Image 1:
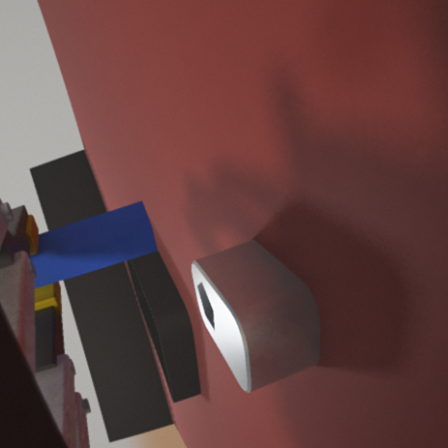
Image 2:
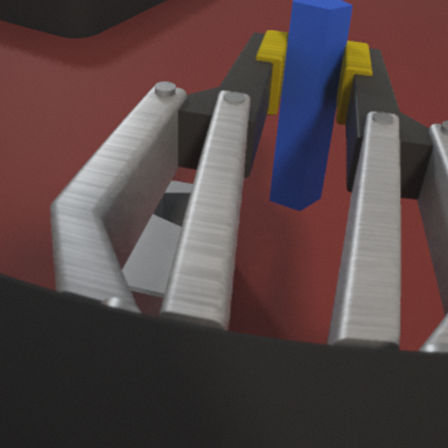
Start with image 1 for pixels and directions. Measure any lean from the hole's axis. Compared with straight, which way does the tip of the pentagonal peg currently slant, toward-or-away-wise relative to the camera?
Toward the camera
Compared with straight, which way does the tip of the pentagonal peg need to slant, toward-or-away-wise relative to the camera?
Away from the camera
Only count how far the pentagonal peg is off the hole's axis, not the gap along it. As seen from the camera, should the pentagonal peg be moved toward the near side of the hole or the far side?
far
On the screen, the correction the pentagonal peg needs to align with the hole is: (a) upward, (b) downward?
(b) downward
